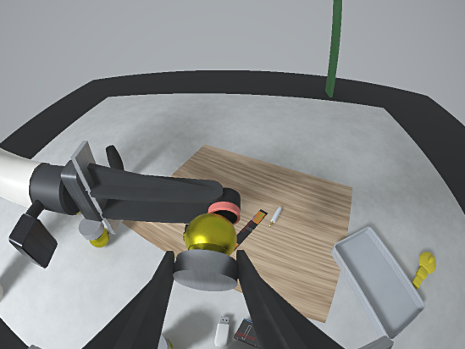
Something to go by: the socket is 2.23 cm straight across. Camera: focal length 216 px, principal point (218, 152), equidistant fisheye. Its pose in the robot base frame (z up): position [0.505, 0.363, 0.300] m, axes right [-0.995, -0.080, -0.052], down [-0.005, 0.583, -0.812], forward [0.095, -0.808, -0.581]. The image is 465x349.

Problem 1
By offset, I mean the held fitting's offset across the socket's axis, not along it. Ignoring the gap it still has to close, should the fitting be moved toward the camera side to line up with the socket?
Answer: Yes
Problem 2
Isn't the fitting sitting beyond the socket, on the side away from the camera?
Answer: Yes
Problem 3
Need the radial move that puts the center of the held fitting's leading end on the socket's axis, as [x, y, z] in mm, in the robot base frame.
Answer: [-9.3, 0.1, 1.8]
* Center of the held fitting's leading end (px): (213, 219)
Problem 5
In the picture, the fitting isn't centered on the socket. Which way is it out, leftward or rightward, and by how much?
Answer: Leftward, 9.1 mm
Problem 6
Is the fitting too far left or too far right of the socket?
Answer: left
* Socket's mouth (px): (223, 218)
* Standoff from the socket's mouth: 0.4 mm
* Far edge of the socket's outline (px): (222, 224)
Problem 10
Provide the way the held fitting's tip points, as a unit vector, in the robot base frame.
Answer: [-0.02, -1.00, 0.02]
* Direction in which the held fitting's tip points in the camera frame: [0.10, -0.60, 0.80]
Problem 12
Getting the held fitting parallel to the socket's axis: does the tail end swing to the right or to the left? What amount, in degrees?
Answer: 1° right
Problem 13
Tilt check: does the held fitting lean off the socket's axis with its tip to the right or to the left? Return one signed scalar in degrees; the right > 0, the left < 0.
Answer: 1
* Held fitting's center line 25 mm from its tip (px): (210, 243)
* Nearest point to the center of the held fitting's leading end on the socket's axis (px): (223, 218)
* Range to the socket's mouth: 19.2 cm
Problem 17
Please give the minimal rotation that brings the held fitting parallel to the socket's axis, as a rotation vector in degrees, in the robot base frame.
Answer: [-1, 0, 1]
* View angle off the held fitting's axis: 55°
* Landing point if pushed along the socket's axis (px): (213, 218)
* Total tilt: 2°
